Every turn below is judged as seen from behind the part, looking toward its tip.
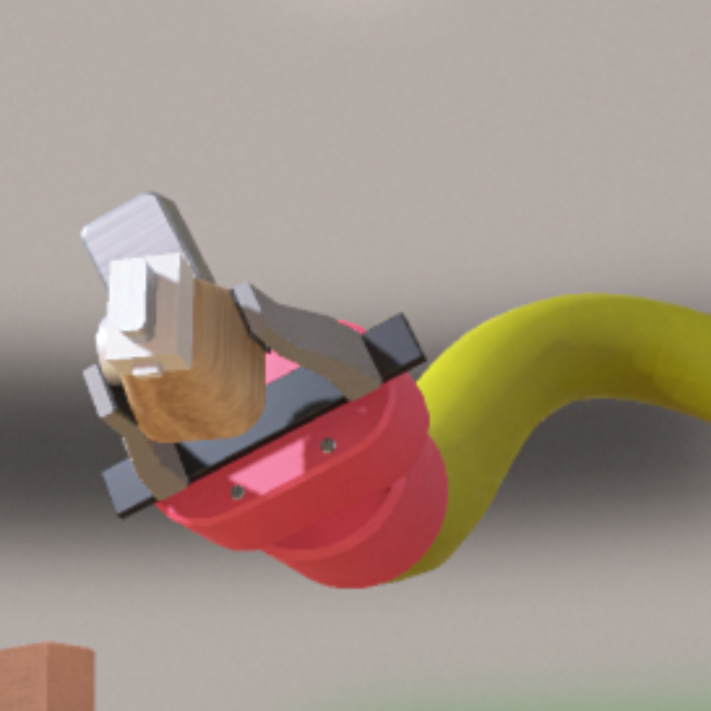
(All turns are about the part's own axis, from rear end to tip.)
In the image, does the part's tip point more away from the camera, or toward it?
Toward
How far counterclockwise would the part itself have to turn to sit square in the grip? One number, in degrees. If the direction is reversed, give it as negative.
-22.6
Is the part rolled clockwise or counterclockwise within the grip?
Counterclockwise
